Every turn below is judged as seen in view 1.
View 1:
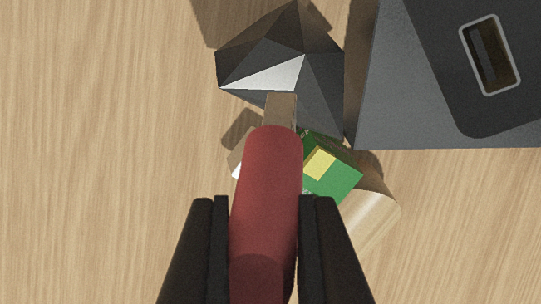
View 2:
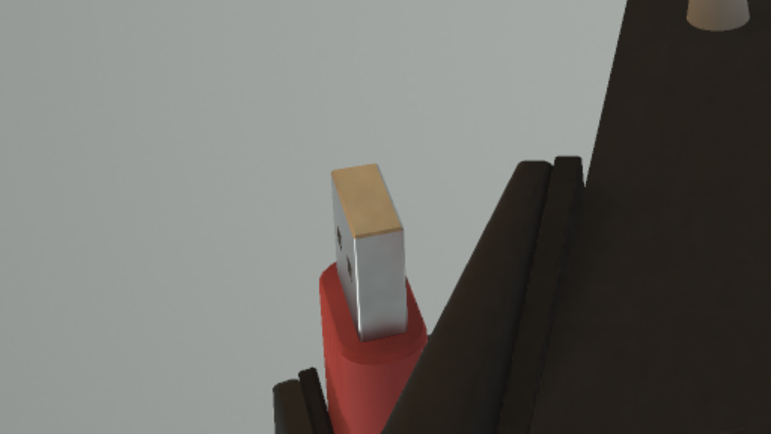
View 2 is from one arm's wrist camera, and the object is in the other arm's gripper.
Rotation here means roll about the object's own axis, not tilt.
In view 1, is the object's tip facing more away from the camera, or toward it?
away
